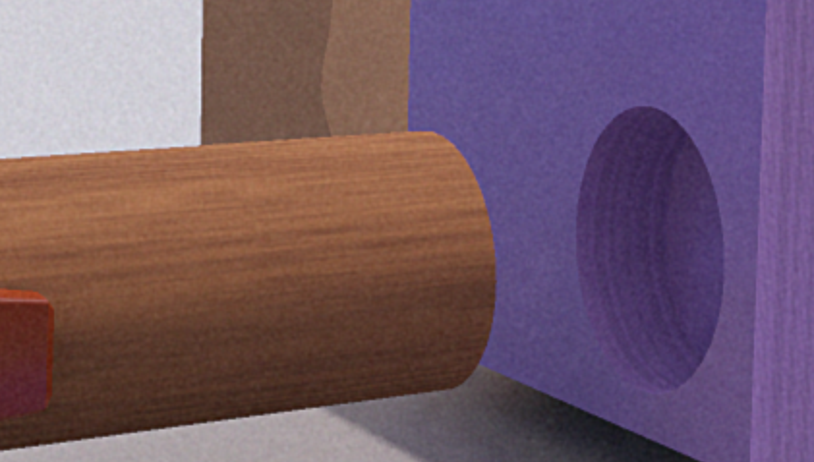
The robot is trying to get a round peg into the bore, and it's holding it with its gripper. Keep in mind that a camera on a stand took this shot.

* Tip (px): (431, 260)
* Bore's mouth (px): (646, 249)
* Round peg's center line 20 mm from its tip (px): (272, 276)
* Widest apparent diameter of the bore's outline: 287 px
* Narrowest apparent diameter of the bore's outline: 147 px
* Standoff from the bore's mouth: 29 mm
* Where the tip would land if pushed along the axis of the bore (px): (646, 245)
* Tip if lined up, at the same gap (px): (430, 264)
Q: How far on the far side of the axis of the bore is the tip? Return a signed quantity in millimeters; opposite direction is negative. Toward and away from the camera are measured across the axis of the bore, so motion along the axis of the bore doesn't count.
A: 0
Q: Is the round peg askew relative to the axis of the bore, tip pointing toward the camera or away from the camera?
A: Away
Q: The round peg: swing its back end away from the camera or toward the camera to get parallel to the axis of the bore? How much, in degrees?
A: 3 degrees away
